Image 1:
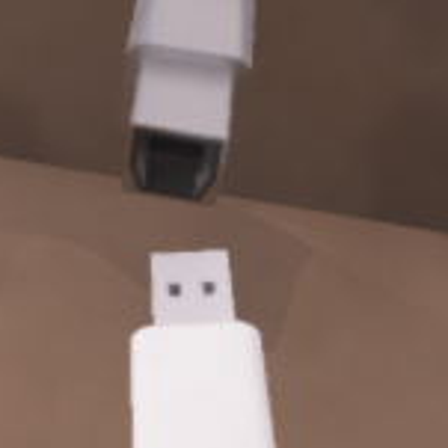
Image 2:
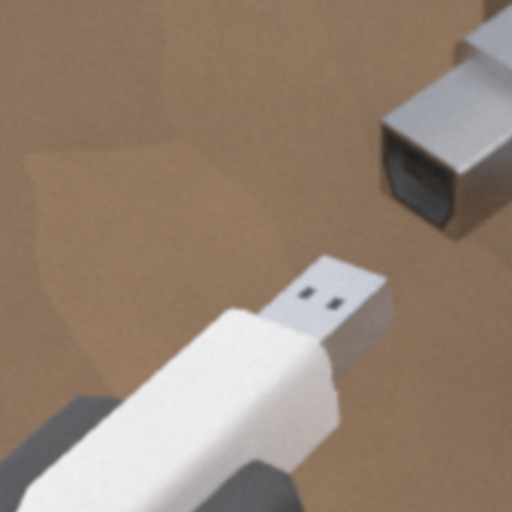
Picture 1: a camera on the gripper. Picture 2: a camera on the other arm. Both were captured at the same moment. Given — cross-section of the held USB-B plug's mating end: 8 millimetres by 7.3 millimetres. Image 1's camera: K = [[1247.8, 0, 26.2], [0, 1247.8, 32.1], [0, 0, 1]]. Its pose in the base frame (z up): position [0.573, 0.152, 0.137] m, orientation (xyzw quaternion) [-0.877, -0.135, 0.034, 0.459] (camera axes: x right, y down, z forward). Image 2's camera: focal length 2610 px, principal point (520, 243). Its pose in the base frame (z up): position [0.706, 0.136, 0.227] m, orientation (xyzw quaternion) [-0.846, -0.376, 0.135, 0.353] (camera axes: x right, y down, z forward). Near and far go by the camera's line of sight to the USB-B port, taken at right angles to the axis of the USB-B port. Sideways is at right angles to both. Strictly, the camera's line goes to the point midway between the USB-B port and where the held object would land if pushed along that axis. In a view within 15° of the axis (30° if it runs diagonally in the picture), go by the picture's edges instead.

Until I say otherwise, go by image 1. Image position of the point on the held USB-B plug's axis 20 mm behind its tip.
(202, 425)
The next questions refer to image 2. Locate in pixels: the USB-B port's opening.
(419, 182)
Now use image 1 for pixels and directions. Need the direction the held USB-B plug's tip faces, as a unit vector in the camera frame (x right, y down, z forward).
[0.06, -0.55, 0.83]
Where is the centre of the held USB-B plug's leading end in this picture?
(190, 275)
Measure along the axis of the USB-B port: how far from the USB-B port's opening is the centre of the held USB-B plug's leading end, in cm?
1.18 cm
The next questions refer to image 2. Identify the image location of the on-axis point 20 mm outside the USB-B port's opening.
(275, 286)
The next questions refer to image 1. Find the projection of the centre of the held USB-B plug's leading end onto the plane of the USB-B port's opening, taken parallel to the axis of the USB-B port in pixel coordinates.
(198, 202)
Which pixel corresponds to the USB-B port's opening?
(173, 165)
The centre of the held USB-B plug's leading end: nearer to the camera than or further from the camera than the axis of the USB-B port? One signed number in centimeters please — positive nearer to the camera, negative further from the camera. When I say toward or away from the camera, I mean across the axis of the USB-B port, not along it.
-0.50
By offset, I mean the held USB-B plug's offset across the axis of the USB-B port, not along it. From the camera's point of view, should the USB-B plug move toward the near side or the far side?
Toward the near side.
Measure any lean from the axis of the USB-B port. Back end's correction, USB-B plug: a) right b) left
b
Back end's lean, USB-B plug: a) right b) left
a
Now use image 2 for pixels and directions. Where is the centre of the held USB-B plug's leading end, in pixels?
(362, 294)
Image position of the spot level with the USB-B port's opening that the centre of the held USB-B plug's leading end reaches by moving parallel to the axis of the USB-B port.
(444, 233)
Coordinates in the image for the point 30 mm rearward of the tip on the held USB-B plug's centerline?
(163, 478)
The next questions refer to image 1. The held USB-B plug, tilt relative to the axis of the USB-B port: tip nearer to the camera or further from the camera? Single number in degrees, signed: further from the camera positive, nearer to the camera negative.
1
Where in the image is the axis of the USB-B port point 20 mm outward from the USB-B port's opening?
(156, 293)
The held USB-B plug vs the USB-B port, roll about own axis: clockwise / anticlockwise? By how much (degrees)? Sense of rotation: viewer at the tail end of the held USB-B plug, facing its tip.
anticlockwise, 12°
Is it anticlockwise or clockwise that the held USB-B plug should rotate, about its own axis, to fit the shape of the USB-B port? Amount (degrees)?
clockwise, 12°
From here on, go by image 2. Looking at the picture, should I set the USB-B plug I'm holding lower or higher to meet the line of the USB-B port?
higher
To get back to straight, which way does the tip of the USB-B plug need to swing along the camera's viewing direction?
Toward the camera
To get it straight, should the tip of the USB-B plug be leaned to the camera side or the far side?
Lean it 5° to the camera side.
